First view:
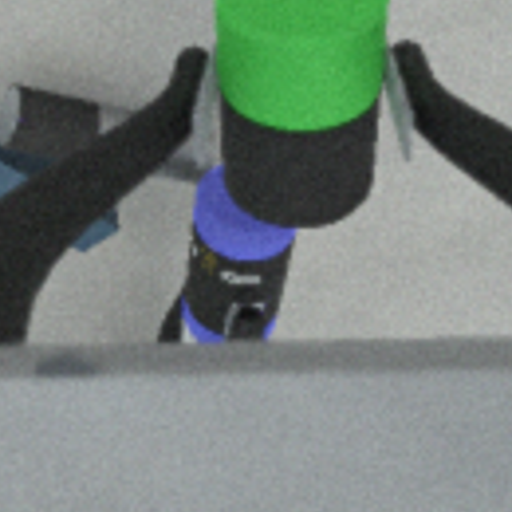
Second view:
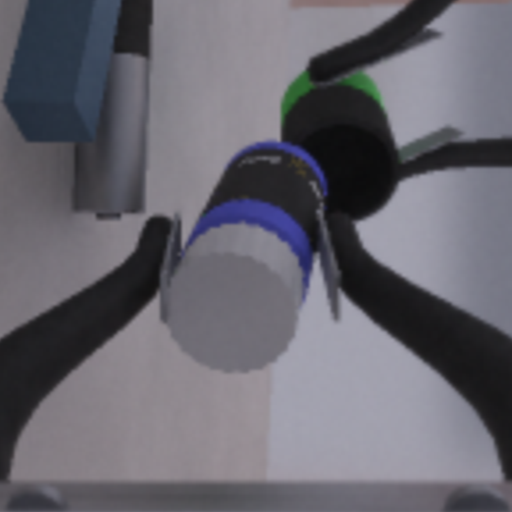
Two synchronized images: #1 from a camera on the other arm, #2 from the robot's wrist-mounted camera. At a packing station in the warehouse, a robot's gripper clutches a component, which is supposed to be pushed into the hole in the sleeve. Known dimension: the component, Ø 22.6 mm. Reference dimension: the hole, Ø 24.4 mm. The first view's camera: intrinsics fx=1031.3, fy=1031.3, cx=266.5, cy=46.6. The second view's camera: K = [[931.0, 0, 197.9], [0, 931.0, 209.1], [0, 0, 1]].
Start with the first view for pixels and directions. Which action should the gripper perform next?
Swing the component's tail end 6.9 degrees right and 5.2 degrees towards the camera, pivoting on its leading end. Move the component 9.5 mm right and 13.7 mm towards the camera. Then guide it straight in.
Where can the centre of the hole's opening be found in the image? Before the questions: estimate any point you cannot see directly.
(298, 172)
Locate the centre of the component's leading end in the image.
(249, 195)
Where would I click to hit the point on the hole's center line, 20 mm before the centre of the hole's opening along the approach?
(296, 243)
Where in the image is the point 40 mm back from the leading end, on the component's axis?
(232, 299)
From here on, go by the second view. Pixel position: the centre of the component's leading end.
(274, 188)
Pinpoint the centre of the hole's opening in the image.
(340, 172)
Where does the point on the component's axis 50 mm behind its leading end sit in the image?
(238, 289)
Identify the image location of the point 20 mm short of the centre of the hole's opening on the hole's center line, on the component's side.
(346, 210)
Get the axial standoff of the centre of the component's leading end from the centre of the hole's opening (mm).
20.8 mm
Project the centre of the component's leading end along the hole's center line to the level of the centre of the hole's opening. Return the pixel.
(274, 151)
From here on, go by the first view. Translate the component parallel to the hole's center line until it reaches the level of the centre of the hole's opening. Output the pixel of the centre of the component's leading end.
(247, 122)
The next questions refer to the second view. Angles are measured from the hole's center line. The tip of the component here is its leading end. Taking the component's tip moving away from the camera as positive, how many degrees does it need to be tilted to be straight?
-5.9°
